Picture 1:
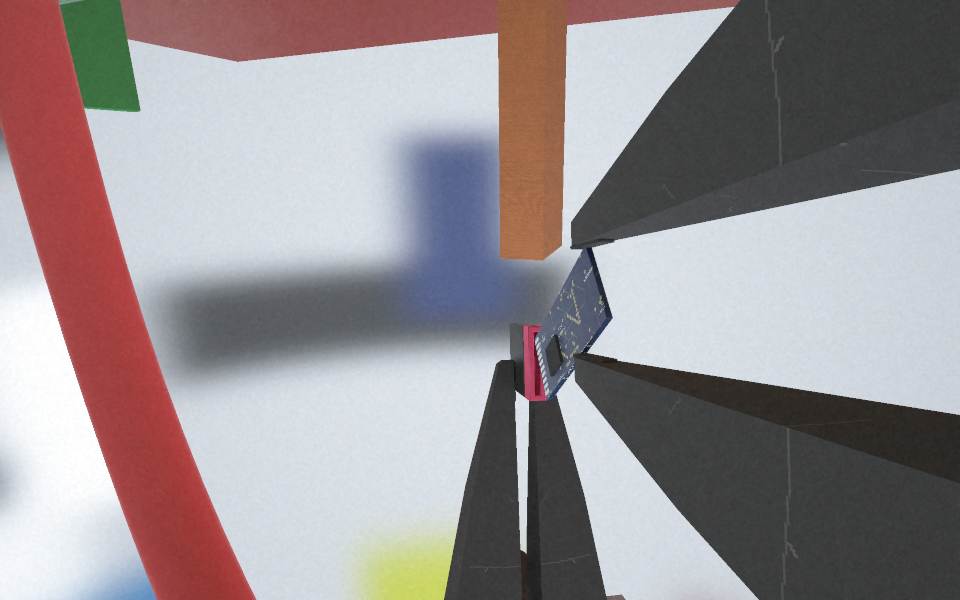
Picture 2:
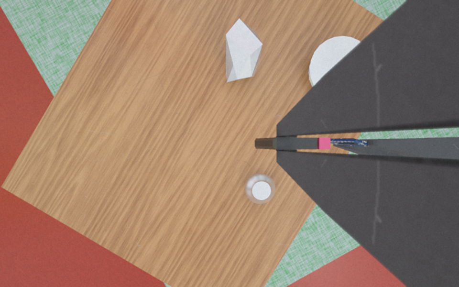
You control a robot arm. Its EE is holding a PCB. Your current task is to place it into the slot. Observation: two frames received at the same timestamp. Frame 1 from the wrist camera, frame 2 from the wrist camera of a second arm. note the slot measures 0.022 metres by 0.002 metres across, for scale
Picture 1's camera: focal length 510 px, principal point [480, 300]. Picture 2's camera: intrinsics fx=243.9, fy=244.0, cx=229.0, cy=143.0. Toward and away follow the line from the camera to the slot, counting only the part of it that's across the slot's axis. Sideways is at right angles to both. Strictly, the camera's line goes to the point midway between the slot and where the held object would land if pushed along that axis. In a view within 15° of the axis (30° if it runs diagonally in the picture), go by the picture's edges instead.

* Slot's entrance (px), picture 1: [537, 363]
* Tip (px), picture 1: [542, 369]
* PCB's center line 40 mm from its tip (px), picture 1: [585, 300]
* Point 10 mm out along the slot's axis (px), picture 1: [545, 366]
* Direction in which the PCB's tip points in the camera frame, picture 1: [-0.17, 0.55, 0.82]
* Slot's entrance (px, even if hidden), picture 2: [315, 143]
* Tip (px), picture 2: [336, 139]
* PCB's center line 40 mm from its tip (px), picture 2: [353, 144]
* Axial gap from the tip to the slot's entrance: 14 mm
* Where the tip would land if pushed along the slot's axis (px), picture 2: [315, 139]
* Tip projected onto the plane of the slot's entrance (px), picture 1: [531, 363]
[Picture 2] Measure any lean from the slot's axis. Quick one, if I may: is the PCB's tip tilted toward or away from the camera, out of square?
Toward
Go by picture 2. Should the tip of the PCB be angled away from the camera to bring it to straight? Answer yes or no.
yes
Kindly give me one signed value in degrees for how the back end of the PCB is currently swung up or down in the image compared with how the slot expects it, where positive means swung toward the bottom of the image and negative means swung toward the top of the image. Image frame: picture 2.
+3.9°
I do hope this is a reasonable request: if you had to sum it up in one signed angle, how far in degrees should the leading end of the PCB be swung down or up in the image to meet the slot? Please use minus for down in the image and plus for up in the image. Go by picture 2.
-3.9°
